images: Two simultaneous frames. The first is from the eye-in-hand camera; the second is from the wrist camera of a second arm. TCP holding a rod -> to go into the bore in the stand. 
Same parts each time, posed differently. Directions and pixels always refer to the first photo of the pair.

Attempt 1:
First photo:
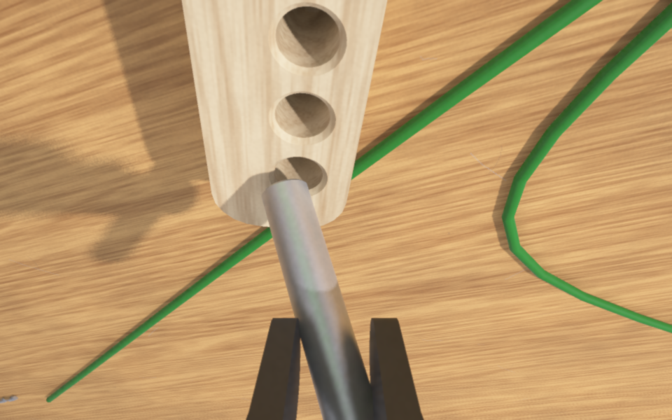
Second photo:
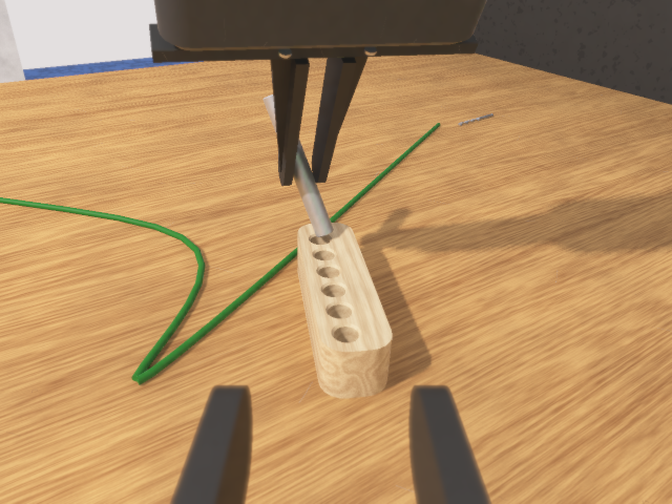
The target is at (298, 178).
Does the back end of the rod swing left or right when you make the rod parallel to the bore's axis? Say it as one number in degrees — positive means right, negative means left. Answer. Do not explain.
-20
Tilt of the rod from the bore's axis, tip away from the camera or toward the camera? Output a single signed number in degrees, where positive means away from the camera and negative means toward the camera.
-17
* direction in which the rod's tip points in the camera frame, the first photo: [-0.30, -0.90, 0.32]

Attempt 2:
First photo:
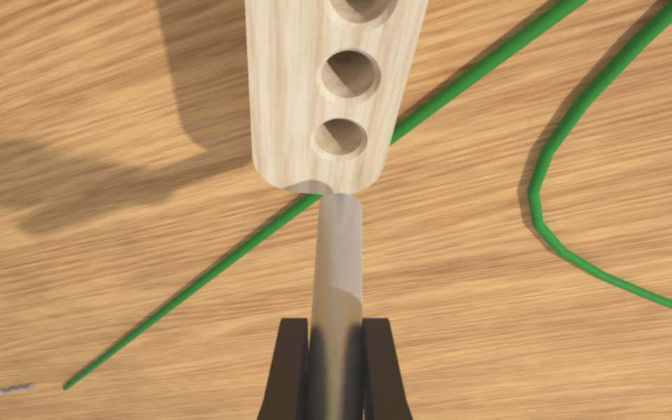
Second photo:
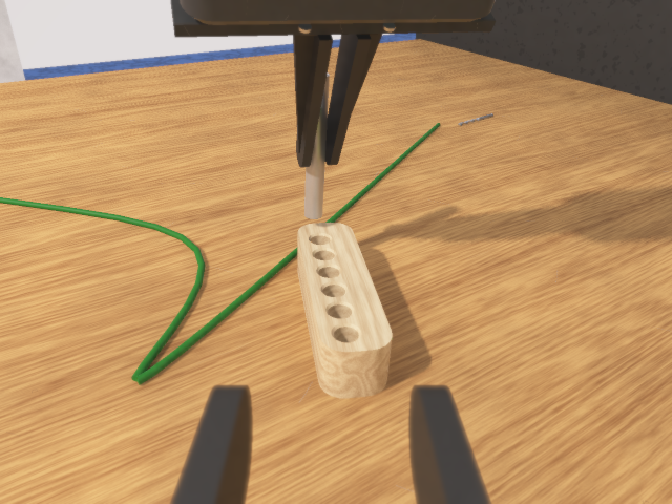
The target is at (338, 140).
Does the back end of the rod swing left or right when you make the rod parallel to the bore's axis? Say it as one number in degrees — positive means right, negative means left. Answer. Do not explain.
+2
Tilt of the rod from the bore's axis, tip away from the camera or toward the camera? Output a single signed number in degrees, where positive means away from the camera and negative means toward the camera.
-2
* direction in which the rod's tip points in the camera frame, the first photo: [0.03, -0.79, 0.61]

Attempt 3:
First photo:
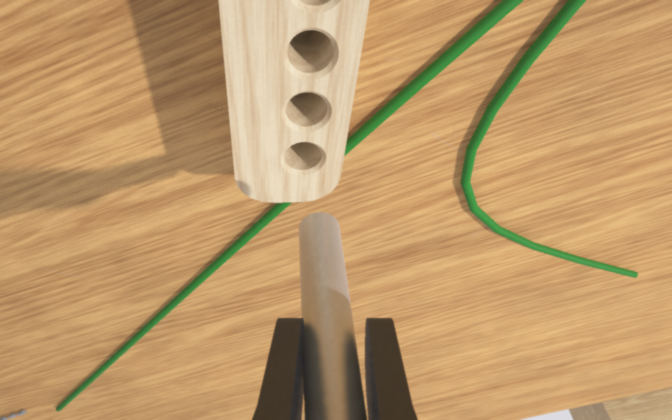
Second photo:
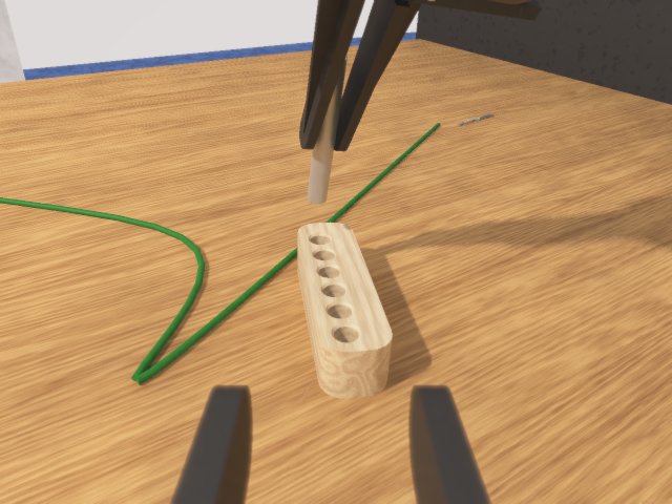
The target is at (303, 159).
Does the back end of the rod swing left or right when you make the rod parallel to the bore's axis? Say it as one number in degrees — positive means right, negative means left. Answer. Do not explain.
+2
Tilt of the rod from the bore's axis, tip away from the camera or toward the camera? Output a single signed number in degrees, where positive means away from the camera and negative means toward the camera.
+12
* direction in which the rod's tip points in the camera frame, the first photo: [-0.08, -0.62, 0.78]
